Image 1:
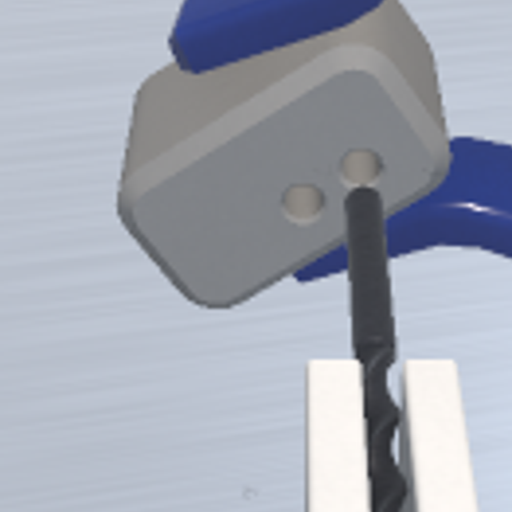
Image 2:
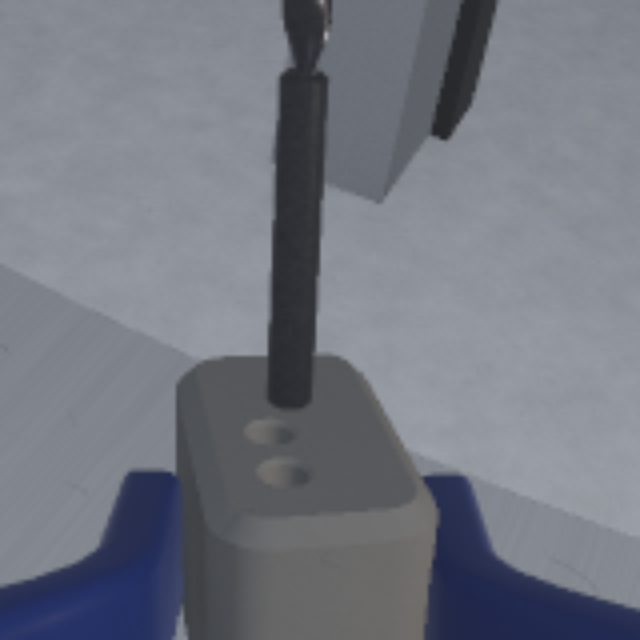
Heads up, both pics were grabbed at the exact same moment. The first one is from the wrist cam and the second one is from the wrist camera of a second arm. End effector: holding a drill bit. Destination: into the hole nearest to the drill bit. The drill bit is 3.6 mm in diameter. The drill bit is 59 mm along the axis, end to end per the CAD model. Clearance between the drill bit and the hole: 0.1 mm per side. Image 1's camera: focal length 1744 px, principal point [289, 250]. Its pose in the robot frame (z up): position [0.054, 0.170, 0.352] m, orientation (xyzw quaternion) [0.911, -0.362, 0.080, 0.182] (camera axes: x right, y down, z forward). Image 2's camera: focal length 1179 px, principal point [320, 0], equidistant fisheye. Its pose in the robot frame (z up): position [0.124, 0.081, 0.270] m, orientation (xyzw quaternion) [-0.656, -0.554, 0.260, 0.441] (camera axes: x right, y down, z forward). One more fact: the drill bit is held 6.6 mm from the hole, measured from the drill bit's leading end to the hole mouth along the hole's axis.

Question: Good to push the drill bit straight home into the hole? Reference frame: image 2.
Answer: Yes. It's lined up and straight, so push it straight in.
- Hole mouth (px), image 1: [360, 169]
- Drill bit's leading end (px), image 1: [363, 201]
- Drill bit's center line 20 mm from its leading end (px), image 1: [372, 313]
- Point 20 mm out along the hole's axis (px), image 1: [368, 274]
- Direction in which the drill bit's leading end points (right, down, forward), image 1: [0.00, -0.50, 0.86]
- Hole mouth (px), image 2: [285, 472]
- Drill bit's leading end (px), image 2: [289, 401]
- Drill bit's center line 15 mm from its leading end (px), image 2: [297, 224]
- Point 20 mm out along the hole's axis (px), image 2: [295, 244]
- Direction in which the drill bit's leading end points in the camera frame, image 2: [-0.05, 0.99, 0.15]
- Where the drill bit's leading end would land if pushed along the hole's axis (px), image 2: [285, 472]
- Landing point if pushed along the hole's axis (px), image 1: [360, 169]
